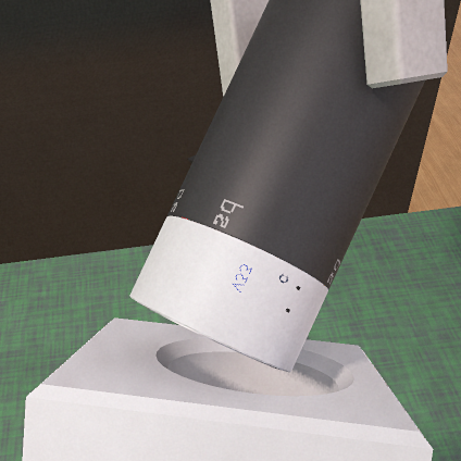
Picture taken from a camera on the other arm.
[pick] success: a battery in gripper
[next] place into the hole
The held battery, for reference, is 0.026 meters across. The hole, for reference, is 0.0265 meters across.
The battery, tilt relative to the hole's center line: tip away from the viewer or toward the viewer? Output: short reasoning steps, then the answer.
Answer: If it were straight, the battery would be seen about 77° from end-on
It's seen about 88° from end-on
Its back end leans 88 - 77 = 11° away from the viewer, so its tip points toward the viewer
Answer: toward

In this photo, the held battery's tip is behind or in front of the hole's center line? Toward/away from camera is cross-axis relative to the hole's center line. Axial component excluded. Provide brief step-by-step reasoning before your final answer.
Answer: Tip at (208, 335), hole at (253, 362)
Gap along the axis ≈ 4.8 mm
Pushed straight in, it lands at (205, 366)
Its miss has a component of 9.3 px toward the viewer
Scale that way ≈ 1.78 px/mm
Offset = 9.3 / 1.78 = 5.2 mm
Answer: in front

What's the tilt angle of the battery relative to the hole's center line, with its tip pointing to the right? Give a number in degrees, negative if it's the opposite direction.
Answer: -19
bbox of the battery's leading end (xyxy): [128, 297, 289, 374]
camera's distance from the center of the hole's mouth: 9.9 cm
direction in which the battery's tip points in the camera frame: [-0.42, 0.90, -0.03]
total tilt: 22 degrees
